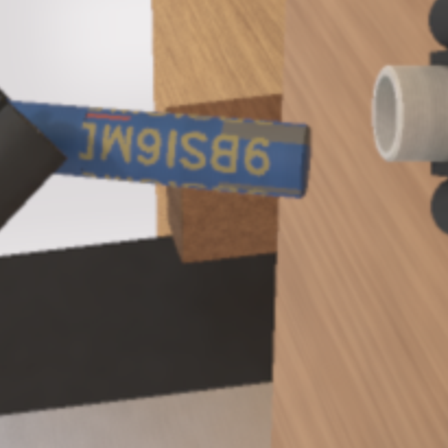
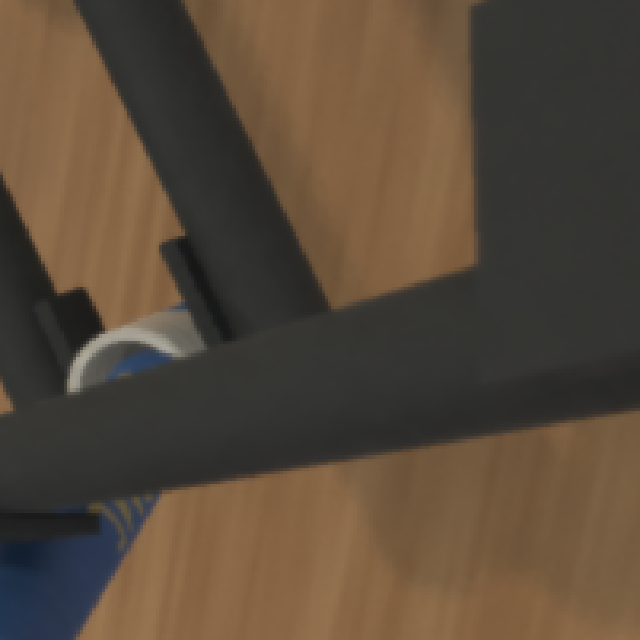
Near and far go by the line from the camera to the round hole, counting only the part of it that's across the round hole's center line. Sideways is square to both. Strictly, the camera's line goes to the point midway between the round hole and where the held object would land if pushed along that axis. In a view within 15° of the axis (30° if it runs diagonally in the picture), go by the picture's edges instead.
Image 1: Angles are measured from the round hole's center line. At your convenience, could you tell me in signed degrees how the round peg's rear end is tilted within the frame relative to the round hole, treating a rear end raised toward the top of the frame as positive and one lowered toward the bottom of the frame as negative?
+5.2°

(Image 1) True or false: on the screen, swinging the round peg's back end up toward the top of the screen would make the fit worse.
True

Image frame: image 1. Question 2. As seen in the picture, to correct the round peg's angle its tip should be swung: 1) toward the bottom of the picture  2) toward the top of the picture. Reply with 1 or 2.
2

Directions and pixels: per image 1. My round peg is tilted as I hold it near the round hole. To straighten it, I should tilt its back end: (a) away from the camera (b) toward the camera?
b

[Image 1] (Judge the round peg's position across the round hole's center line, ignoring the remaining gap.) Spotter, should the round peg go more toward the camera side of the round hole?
Yes

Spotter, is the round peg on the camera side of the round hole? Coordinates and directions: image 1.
No

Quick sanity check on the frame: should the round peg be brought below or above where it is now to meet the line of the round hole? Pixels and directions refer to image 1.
Above

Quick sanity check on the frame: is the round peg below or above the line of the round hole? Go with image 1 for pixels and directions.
Below

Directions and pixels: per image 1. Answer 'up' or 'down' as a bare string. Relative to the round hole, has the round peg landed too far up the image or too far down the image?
down
